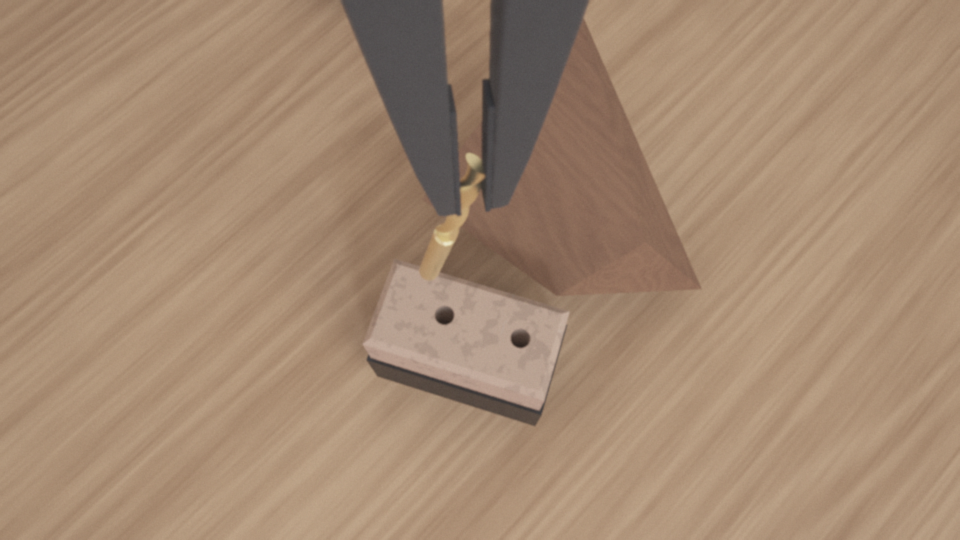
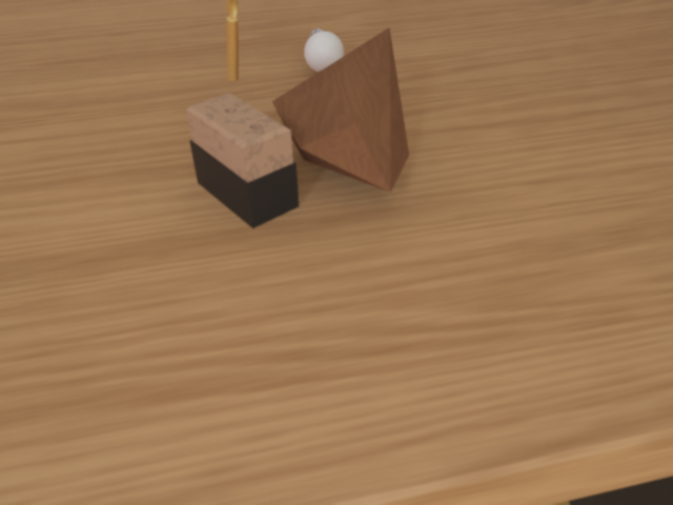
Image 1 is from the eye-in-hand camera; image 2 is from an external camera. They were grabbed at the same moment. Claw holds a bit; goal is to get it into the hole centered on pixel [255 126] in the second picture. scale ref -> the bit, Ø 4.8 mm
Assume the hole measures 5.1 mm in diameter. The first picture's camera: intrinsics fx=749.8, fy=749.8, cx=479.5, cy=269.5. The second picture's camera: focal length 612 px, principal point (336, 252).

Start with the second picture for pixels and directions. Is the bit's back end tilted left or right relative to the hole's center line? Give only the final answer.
right
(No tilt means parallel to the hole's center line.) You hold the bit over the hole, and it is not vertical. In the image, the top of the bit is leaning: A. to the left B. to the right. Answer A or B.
B
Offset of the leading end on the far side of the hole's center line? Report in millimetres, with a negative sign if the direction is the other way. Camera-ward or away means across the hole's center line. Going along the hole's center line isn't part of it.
+25.5
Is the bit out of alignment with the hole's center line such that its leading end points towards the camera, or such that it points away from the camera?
away
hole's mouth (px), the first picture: (520, 338)
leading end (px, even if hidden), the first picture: (428, 271)
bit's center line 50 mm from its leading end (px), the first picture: (462, 195)
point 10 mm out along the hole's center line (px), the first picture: (522, 328)
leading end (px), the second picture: (233, 79)
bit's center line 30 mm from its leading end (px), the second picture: (232, 14)
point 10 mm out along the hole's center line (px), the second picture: (253, 104)
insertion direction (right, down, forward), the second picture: [0.02, 0.77, 0.64]
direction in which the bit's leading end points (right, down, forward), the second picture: [-0.11, 0.67, 0.73]
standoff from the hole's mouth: 10.8 mm
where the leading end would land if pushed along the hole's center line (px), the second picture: (236, 101)
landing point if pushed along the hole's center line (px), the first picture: (431, 285)
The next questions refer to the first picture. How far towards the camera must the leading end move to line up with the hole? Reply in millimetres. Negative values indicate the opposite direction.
+14.1
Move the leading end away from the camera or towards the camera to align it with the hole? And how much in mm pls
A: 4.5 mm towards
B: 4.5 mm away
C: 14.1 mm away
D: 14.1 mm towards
D
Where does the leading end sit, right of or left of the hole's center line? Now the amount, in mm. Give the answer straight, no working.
left, 22.4 mm
